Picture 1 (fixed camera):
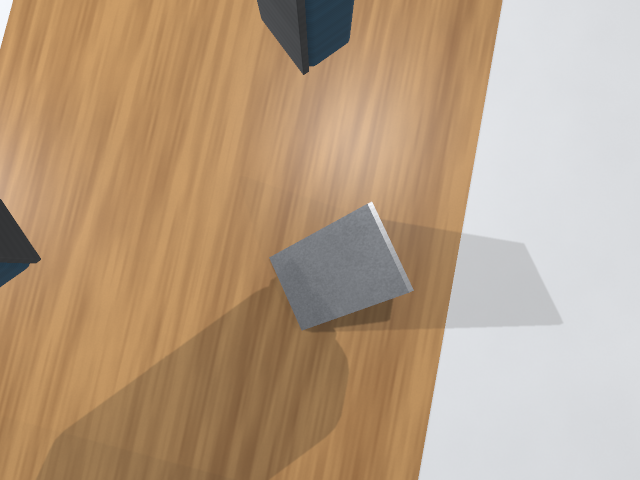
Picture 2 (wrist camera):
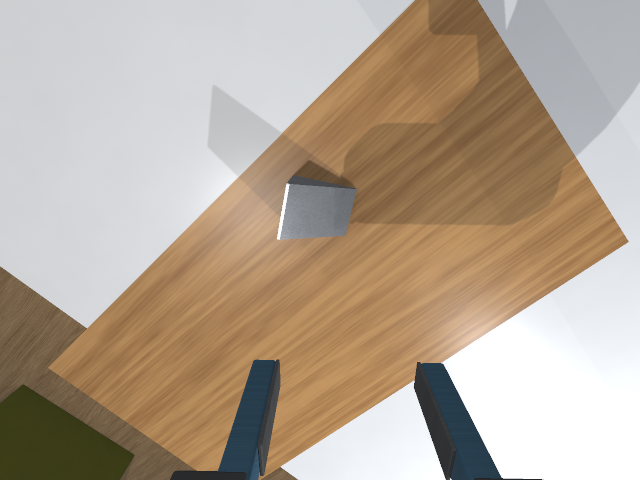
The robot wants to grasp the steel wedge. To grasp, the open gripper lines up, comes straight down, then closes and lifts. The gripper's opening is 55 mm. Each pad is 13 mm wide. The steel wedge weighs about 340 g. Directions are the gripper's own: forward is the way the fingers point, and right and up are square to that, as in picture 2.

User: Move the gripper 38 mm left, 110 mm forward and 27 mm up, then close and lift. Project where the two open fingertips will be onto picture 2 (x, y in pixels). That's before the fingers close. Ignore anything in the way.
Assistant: (248, 228) and (324, 229)

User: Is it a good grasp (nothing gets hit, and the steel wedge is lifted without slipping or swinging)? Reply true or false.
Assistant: false

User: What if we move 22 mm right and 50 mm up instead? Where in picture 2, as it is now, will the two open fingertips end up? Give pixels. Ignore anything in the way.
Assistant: (336, 260) and (492, 262)

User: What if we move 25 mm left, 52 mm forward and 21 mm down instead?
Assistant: (251, 335) and (344, 336)

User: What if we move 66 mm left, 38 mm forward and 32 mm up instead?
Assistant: (157, 261) and (267, 263)
